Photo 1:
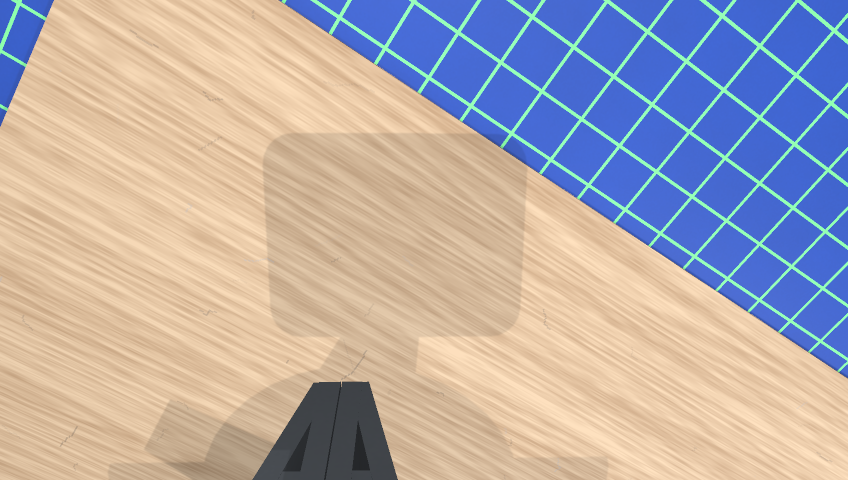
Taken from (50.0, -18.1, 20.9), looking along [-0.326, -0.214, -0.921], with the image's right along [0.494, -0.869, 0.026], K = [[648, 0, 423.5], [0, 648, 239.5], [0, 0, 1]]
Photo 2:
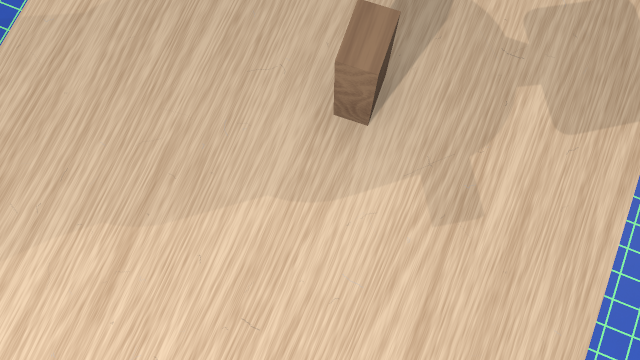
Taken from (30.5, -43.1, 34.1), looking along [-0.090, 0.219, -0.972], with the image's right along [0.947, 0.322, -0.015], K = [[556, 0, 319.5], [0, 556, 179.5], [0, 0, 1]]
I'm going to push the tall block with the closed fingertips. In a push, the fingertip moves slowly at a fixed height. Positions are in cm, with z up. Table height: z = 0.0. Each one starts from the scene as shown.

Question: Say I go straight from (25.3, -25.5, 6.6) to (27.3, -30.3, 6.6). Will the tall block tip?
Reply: Yes.

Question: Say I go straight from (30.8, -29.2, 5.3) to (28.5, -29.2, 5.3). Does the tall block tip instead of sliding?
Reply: Yes.
